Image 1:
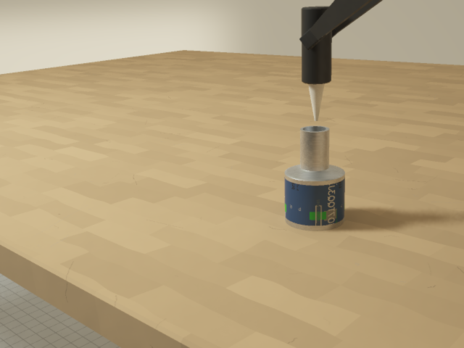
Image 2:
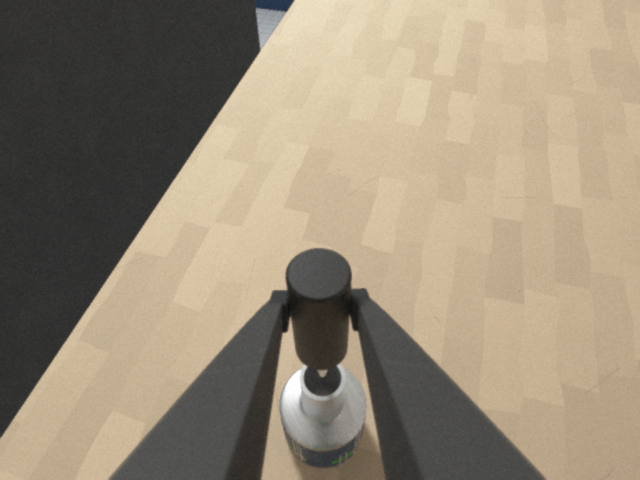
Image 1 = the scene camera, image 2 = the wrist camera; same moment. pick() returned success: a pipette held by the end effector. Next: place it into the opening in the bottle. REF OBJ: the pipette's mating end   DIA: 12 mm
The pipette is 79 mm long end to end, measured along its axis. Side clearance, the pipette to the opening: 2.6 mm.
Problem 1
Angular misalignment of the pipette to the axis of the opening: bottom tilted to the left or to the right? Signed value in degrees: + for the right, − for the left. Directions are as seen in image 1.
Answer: 0.1
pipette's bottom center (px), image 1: [316, 120]
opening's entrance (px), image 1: [314, 128]
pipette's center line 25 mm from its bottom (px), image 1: [316, 85]
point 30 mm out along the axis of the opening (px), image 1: [314, 87]
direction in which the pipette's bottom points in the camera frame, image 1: [0.04, 0.95, 0.31]
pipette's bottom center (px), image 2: [322, 374]
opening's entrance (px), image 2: [322, 377]
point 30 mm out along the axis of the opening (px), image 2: [321, 347]
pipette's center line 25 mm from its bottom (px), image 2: [321, 349]
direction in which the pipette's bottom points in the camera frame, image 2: [0.02, 0.63, 0.78]
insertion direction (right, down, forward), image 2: [0.01, 0.63, 0.78]
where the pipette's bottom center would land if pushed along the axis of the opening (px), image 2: [322, 380]
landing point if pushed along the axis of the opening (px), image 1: [316, 128]
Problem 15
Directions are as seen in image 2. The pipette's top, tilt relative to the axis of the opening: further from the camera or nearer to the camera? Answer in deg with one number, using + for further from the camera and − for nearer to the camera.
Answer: -0.1
